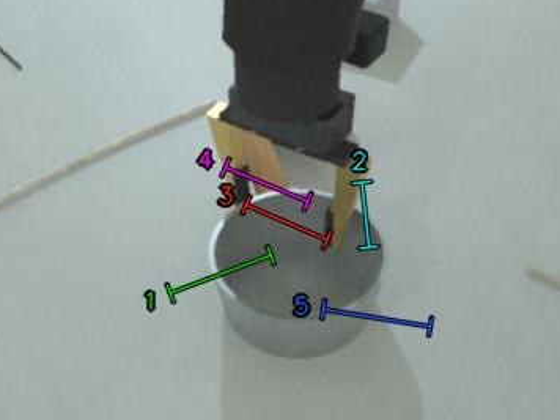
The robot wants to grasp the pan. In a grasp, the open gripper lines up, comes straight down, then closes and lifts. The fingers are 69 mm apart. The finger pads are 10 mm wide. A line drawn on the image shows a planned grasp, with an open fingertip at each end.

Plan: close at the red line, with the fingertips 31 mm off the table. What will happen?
It swings in the fingers, since they grip too far from its center of mass.
